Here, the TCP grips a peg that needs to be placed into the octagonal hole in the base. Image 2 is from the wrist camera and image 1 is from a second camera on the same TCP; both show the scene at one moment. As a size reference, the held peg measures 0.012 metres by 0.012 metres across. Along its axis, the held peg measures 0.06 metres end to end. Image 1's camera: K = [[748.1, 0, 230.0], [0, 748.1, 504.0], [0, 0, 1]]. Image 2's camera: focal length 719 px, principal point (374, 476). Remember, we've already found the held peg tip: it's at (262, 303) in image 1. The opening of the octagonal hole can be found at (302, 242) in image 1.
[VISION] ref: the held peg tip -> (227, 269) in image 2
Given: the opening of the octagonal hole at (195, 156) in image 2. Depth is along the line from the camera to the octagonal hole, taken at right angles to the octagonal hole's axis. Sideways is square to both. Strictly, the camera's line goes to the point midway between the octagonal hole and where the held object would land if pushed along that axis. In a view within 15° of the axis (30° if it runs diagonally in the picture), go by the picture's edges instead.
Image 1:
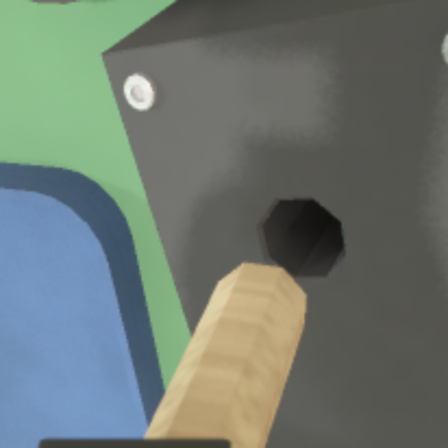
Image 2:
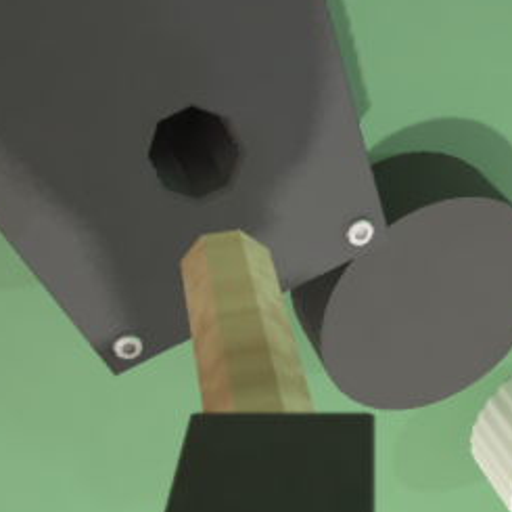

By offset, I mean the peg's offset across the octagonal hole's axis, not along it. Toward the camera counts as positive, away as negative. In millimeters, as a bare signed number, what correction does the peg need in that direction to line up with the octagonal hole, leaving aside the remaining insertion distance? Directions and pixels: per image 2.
3.8

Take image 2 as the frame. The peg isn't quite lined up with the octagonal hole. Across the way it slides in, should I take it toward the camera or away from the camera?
toward

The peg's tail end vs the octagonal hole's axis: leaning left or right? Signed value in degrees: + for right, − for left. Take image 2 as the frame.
-8

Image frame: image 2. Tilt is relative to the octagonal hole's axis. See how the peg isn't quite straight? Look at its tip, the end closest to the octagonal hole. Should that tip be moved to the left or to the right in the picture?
Left

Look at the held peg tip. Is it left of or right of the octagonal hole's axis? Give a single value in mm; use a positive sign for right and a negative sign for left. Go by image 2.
-3.6

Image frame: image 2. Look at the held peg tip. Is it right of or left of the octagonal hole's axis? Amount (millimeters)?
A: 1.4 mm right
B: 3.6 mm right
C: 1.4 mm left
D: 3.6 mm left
D
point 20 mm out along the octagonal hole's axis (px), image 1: (256, 311)
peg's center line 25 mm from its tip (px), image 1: (213, 424)
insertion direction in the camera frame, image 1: [0.39, -0.71, 0.59]
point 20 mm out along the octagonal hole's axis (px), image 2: (230, 220)
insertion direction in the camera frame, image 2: [-0.39, -0.71, 0.59]
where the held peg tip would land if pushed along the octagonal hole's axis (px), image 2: (186, 187)
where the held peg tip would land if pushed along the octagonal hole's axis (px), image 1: (318, 218)
